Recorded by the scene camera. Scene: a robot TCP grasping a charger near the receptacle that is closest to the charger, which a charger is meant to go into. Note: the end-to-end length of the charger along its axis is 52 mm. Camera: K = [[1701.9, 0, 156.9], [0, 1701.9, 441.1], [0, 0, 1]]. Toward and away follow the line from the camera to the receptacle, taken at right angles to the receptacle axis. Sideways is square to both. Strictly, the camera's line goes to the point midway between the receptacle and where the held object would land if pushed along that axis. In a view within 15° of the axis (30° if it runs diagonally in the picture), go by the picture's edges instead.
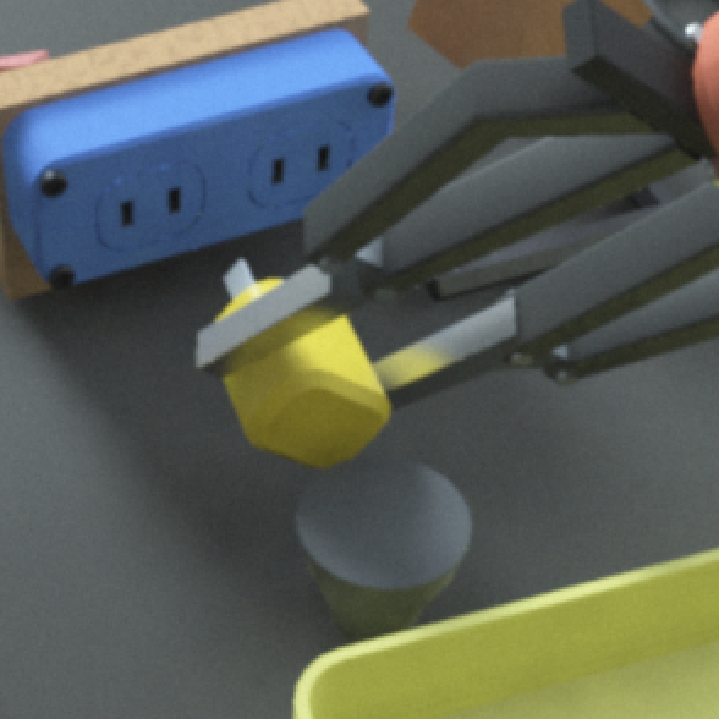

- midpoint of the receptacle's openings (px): [150, 207]
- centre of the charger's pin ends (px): [253, 278]
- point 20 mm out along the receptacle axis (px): [182, 256]
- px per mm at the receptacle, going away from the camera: 2.9
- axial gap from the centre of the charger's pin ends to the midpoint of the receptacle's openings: 32.8 mm
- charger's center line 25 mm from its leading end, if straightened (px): [298, 345]
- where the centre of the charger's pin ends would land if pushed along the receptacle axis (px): [199, 197]
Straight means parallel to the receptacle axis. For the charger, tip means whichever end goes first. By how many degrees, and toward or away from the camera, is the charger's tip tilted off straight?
4 degrees, away from the camera.
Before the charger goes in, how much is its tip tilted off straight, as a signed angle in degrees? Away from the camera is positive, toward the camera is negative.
+4°
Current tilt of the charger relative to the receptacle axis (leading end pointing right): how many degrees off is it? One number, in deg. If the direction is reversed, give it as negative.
+7
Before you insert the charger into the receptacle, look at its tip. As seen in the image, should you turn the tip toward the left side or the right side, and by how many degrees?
The left side, 7 degrees
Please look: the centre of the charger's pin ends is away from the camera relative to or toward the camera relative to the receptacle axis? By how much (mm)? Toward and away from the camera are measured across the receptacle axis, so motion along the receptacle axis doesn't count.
6.6 mm away
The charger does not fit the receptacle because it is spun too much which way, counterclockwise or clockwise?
clockwise
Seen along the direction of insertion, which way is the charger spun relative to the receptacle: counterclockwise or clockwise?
It's spun clockwise.
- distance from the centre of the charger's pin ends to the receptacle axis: 13.1 mm
